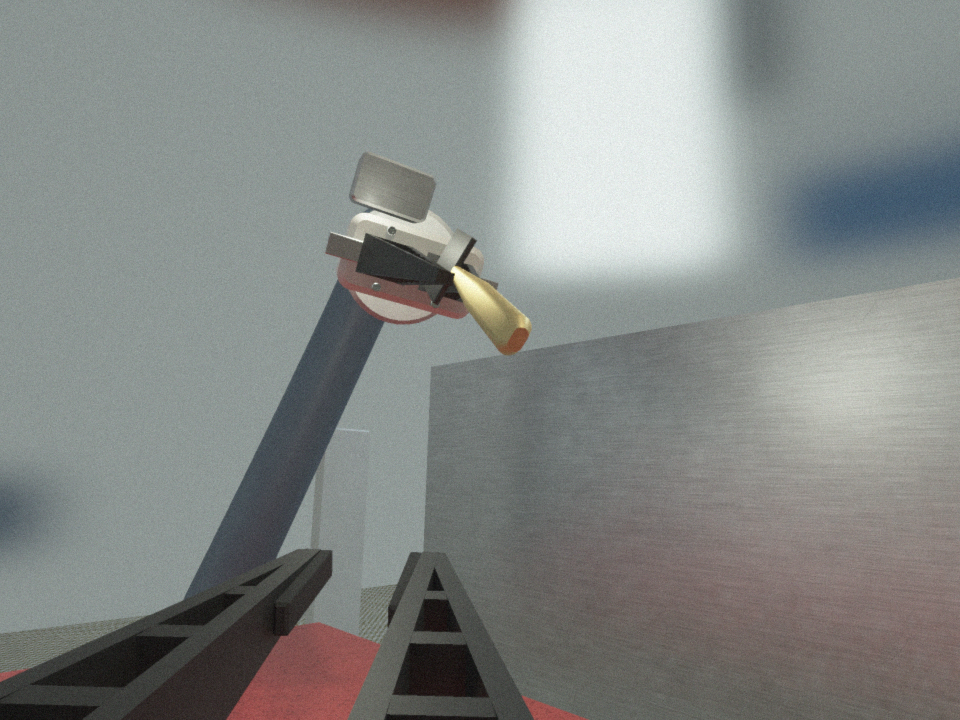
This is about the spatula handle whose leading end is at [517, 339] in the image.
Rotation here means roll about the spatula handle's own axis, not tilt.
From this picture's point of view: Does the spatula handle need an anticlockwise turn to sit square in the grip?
yes
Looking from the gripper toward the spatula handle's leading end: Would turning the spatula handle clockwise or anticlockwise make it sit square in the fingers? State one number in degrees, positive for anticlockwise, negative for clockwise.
-13.9
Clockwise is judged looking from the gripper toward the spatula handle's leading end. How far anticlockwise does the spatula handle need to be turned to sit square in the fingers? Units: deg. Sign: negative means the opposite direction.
-13.9
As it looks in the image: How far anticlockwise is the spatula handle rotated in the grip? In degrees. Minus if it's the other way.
-13.9
